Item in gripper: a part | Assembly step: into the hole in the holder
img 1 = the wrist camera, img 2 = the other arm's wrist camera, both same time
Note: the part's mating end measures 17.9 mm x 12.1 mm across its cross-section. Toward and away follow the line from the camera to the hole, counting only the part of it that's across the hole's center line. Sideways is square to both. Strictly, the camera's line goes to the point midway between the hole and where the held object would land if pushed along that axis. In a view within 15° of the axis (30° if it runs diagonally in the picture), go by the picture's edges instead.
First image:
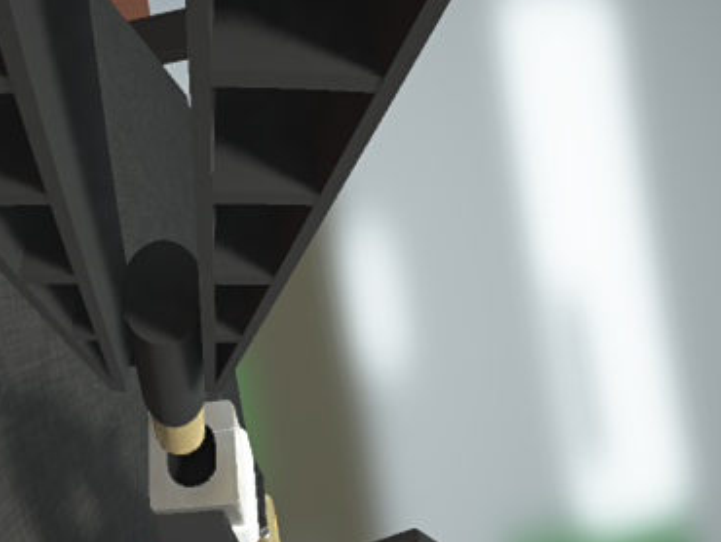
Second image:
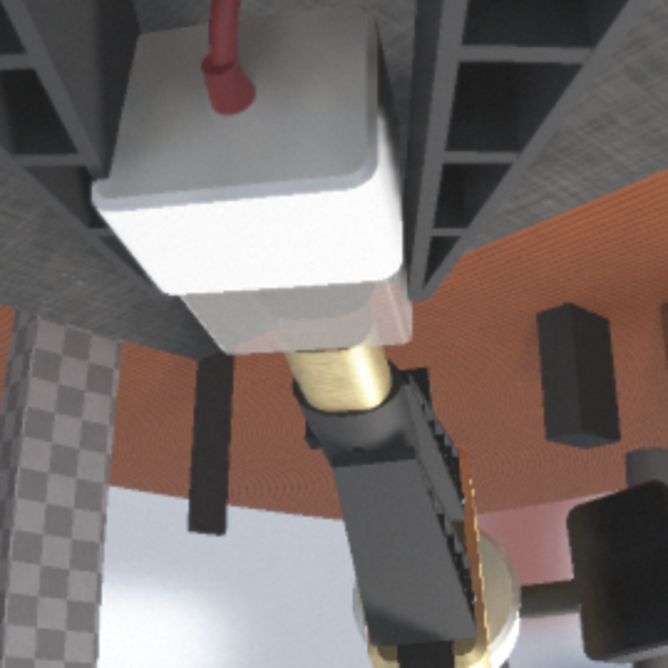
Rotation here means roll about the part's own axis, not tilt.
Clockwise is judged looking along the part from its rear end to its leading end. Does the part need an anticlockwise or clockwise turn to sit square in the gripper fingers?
Clockwise

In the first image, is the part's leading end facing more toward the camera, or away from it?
Away

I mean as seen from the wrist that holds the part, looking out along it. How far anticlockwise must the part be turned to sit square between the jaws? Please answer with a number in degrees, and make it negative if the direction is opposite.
-4.5

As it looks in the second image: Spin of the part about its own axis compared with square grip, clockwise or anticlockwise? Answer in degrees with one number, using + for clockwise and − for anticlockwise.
4.5
